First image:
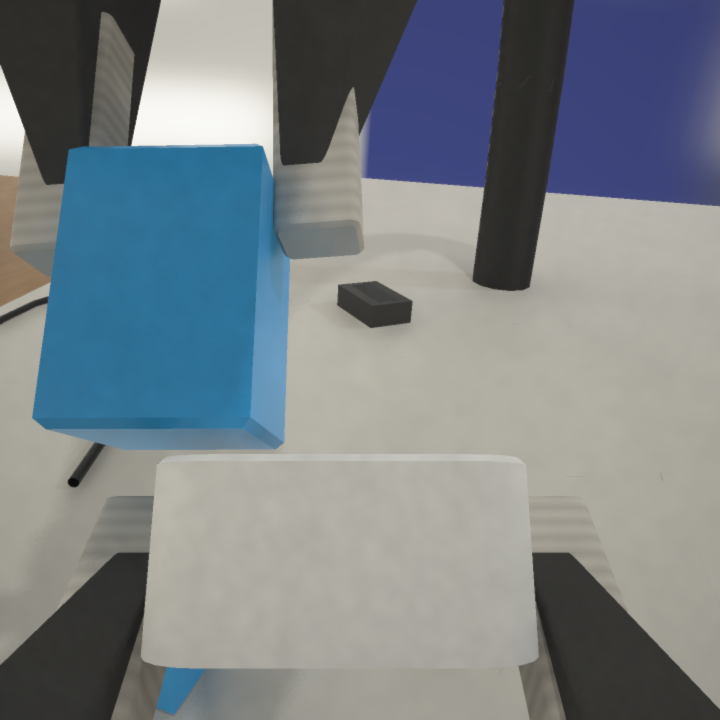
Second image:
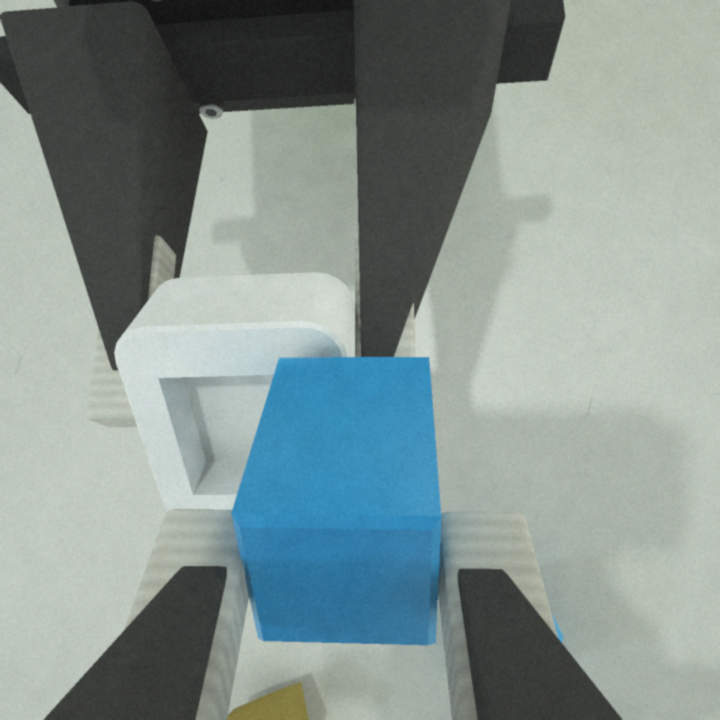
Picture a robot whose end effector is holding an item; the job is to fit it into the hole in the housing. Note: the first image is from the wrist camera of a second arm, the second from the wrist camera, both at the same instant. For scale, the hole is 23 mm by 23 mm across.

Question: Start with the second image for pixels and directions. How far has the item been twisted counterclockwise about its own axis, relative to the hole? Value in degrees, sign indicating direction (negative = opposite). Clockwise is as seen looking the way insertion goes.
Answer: -2
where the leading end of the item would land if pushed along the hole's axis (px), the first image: [173, 466]
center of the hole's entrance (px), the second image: [251, 438]
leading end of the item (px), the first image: [175, 440]
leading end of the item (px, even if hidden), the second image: [357, 412]
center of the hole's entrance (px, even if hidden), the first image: [338, 470]
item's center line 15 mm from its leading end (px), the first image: [186, 303]
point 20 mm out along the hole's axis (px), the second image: [217, 544]
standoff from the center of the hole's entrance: 3 mm
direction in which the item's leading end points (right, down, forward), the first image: [0.00, 0.97, -0.25]
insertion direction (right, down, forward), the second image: [0.05, -0.54, 0.84]
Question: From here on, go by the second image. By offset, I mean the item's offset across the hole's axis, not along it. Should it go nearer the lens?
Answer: No
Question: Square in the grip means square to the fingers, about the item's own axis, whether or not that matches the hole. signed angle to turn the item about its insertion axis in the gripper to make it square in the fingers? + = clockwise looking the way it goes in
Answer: +3°
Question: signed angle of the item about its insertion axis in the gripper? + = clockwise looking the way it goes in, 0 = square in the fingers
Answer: -3°
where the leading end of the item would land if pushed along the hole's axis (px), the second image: [358, 401]
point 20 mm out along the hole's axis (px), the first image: [340, 302]
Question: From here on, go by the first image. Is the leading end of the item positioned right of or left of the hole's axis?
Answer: left
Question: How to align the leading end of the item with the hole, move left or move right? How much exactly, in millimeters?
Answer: 17 mm right
